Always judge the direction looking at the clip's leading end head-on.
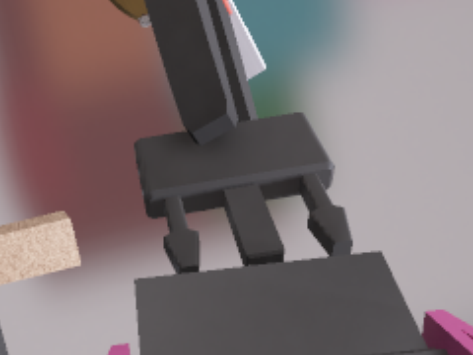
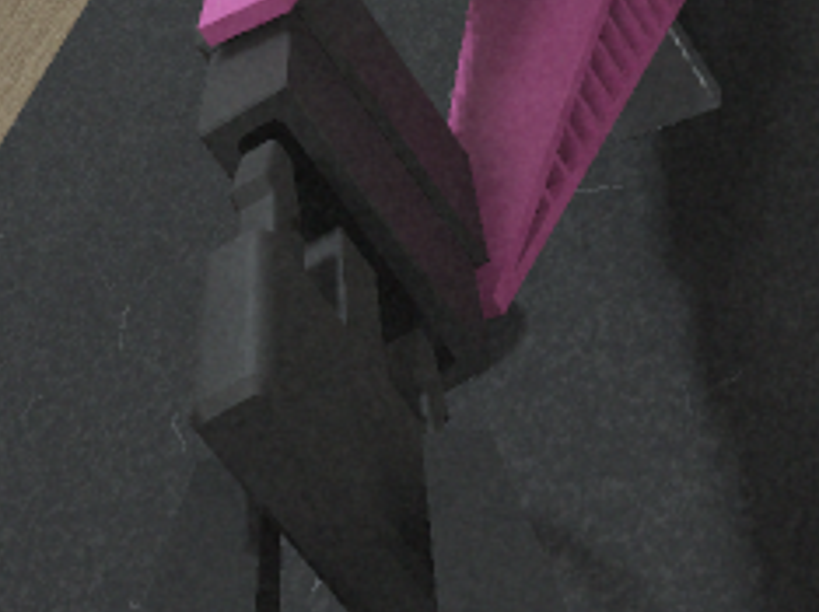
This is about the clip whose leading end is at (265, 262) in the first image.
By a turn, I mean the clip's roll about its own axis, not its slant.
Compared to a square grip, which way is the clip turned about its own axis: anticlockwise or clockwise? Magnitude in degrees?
26 degrees clockwise
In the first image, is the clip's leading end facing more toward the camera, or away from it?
toward
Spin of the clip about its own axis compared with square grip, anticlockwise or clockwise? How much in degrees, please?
26 degrees clockwise
